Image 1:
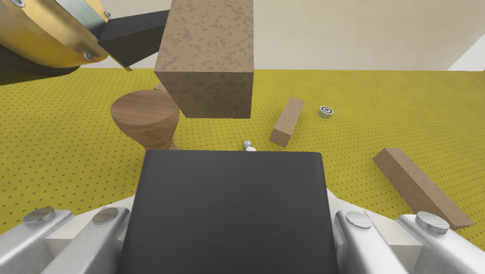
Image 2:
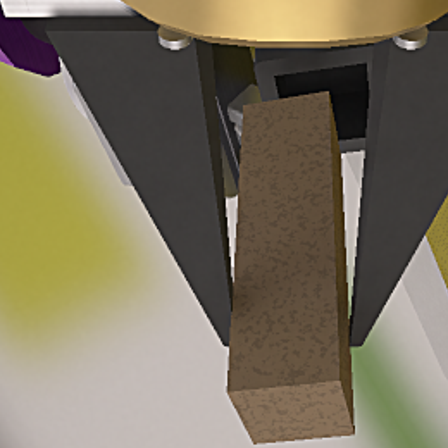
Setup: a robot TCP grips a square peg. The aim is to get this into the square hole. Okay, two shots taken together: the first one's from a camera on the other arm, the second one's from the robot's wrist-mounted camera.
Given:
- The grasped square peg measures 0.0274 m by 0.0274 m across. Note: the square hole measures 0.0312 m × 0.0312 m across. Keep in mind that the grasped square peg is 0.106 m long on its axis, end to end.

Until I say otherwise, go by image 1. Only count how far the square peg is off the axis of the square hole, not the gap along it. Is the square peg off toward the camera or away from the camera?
toward the camera
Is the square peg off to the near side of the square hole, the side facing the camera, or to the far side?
near
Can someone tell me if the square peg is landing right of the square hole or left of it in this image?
It's landing left of it.
